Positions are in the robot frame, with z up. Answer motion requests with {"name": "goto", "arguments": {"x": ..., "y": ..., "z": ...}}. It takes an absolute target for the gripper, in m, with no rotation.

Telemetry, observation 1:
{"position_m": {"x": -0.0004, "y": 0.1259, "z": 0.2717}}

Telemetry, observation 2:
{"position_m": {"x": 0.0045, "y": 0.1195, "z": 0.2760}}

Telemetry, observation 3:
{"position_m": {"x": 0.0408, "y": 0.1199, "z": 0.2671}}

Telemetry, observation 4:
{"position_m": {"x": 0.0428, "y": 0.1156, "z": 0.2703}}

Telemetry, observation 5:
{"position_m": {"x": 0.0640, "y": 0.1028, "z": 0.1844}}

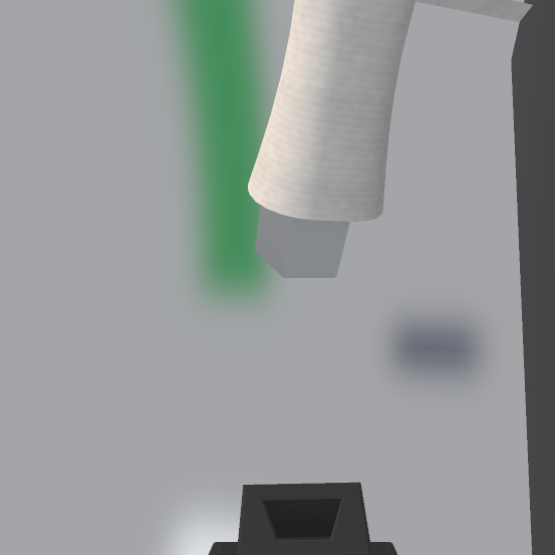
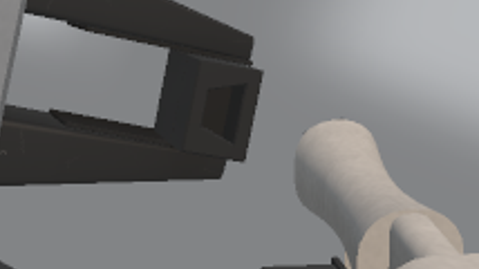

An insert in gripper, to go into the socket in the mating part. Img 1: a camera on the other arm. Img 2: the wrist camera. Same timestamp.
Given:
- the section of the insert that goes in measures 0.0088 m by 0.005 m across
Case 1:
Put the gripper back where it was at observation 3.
{"name": "goto", "arguments": {"x": 0.0408, "y": 0.1199, "z": 0.2671}}
